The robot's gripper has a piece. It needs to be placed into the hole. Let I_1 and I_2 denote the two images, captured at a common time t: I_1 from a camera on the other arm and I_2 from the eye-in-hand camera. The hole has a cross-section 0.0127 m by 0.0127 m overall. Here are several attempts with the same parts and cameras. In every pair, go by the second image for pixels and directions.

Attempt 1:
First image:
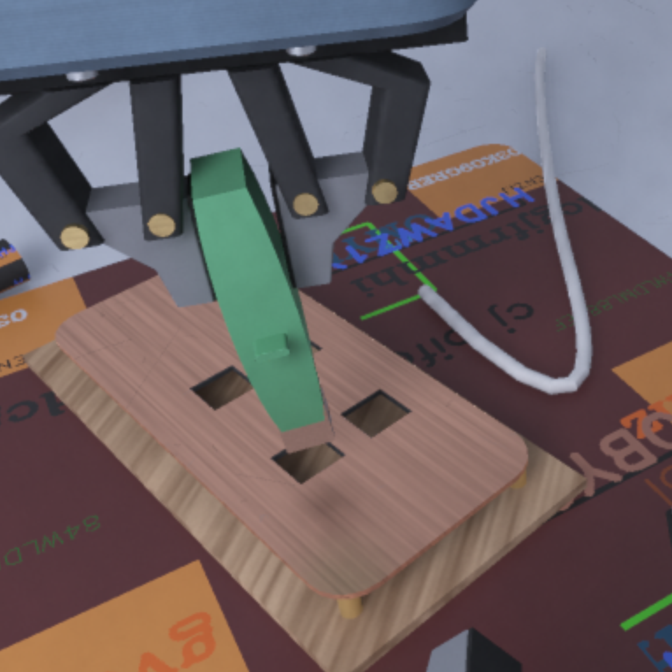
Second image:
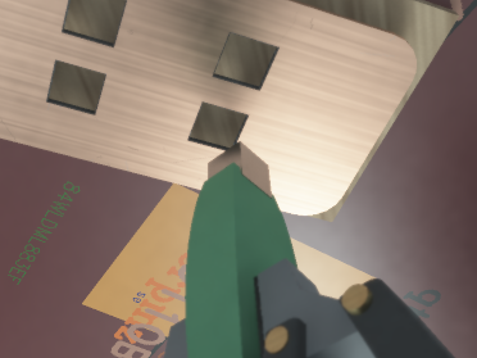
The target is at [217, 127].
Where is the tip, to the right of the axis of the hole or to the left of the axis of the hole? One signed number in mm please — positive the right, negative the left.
4.8
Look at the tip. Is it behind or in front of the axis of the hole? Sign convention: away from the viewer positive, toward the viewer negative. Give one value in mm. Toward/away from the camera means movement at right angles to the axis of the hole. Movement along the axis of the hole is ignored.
2.7
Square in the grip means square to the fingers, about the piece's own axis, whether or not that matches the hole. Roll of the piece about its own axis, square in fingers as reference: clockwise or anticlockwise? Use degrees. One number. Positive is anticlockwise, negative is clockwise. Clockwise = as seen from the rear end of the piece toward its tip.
2.2
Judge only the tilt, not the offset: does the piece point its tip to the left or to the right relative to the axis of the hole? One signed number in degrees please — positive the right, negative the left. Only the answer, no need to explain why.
0.4
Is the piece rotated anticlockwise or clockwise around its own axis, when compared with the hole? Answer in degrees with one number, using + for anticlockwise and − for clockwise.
-28.5
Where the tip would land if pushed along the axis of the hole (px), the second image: [235, 135]

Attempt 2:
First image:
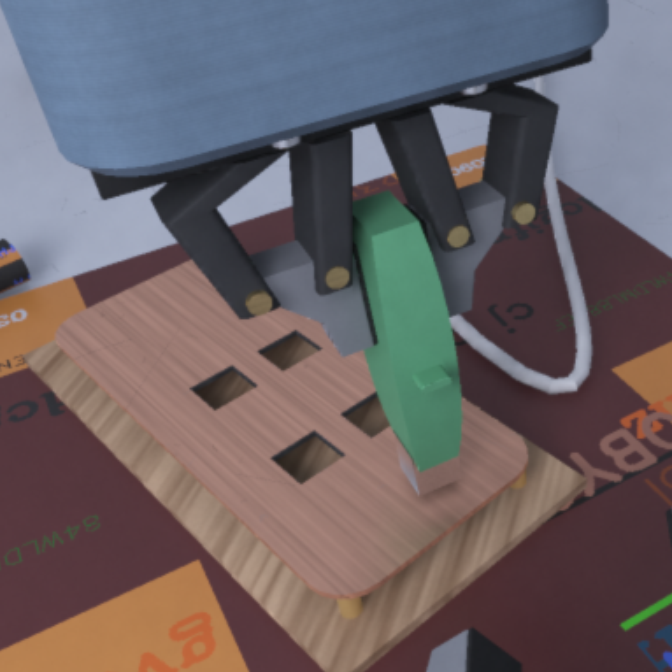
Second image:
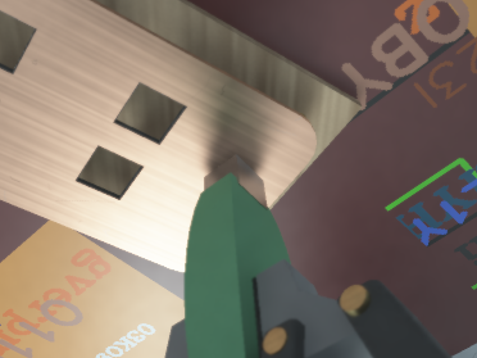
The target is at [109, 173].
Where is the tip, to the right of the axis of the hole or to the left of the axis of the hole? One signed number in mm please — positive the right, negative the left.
32.4
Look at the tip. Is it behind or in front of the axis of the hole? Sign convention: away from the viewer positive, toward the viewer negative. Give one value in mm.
0.8
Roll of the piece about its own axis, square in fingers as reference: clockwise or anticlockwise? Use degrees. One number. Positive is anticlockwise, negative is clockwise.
0.0
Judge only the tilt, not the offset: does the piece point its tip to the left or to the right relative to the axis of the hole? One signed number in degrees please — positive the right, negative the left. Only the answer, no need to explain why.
2.0
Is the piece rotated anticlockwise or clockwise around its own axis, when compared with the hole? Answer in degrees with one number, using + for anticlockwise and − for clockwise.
-16.5
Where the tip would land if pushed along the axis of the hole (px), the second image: [233, 174]
